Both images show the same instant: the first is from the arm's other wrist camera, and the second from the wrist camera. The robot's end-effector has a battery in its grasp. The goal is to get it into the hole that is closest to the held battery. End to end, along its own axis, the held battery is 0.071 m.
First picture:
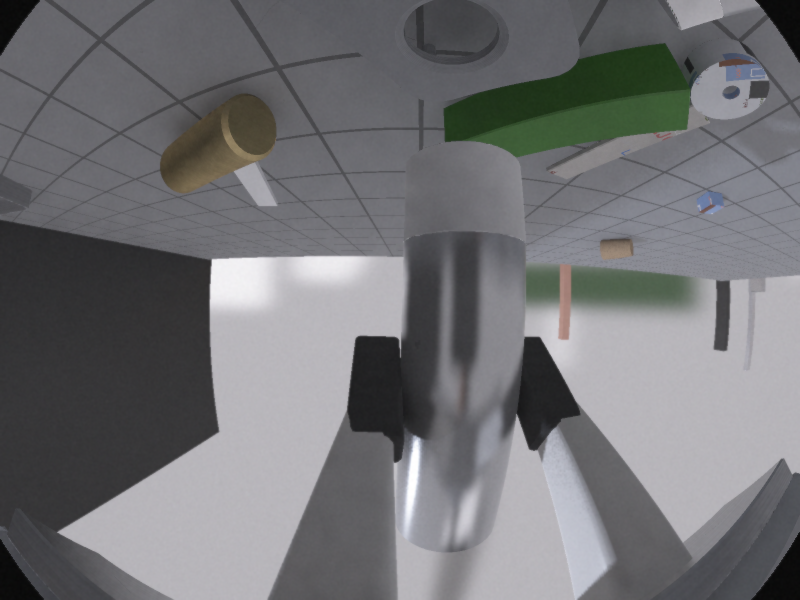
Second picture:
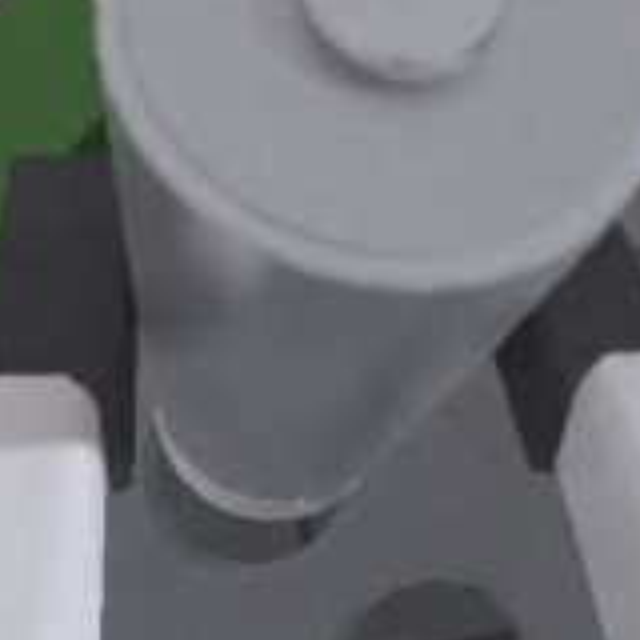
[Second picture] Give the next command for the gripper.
It's lined up and straight, so slide it straight in.
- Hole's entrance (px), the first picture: (452, 38)
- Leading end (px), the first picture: (462, 168)
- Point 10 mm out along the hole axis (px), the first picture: (455, 63)
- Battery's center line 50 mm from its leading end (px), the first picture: (454, 441)
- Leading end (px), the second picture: (272, 406)
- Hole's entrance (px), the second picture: (252, 468)
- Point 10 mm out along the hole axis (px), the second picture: (256, 455)
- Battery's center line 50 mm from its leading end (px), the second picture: (336, 205)
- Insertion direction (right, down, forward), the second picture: [-0.03, 0.41, 0.91]
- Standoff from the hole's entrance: 37.9 mm
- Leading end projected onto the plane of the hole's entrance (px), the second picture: (252, 466)
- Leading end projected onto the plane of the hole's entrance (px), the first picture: (452, 39)
